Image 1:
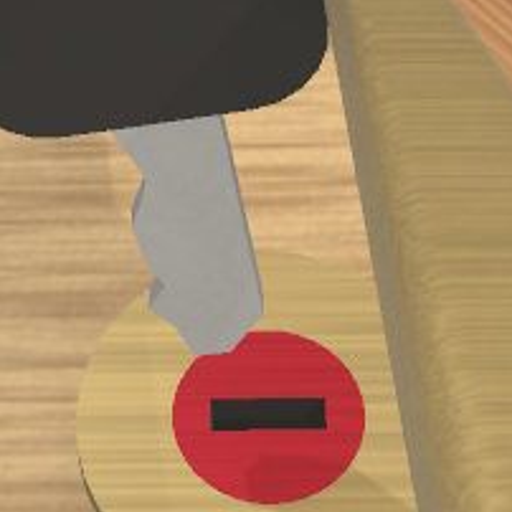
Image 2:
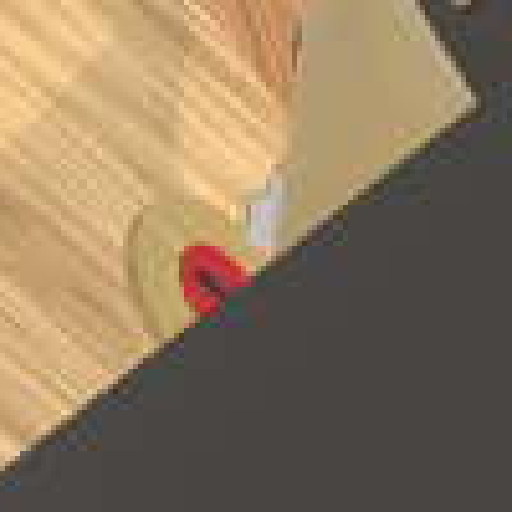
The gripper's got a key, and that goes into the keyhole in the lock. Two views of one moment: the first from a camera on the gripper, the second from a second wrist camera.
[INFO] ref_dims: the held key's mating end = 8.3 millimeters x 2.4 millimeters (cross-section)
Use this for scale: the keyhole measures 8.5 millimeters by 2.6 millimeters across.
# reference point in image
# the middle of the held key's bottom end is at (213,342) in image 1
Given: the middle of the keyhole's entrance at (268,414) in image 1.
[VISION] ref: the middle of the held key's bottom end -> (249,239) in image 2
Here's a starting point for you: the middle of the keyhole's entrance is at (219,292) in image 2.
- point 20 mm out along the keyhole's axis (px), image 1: (262,255)
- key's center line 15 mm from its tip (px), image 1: (172,175)
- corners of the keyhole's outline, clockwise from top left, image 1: (210,398), (325,398), (326,430), (210,430)
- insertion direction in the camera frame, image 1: [0.07, 0.75, 0.66]
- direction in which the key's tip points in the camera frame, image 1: [0.20, 0.88, 0.43]
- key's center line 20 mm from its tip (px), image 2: (351,122)
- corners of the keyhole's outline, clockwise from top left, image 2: (197,265), (244,306), (241,320), (194,278)
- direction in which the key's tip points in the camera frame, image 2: [-0.58, 0.75, 0.31]
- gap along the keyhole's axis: 9 mm
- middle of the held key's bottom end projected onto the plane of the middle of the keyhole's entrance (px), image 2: (199,272)
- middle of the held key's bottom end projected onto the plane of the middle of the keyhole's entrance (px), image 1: (217,411)
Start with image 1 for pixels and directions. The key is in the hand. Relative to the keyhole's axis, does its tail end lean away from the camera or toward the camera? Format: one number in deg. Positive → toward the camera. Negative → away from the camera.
-15
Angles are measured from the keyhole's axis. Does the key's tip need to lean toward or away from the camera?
It needs to lean away from the camera.
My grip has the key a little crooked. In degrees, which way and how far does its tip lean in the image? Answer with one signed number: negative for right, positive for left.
-8°
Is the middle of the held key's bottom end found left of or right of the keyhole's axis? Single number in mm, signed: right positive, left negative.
-4
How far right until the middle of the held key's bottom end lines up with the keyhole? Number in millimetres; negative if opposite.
+4
